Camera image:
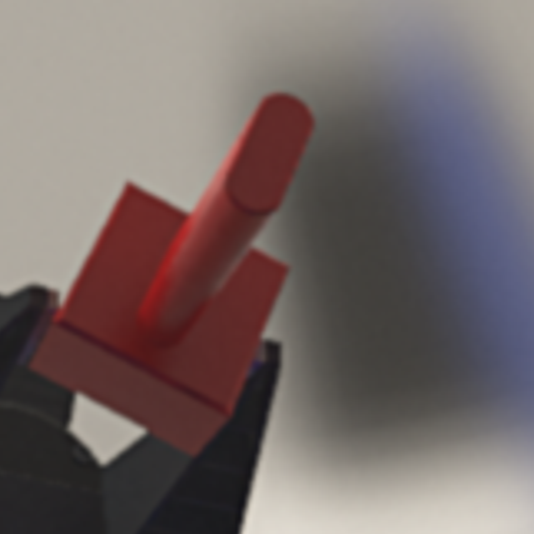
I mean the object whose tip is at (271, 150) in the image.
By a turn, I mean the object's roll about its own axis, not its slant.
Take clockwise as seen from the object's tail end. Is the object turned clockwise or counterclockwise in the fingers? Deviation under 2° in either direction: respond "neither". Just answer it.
Counterclockwise

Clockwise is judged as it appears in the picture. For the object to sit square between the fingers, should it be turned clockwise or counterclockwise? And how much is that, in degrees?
Counterclockwise, 19.7°

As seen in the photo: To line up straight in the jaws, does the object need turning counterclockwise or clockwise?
Counterclockwise

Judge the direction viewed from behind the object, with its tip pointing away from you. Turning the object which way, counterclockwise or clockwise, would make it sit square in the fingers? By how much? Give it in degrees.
Clockwise, 19.7°
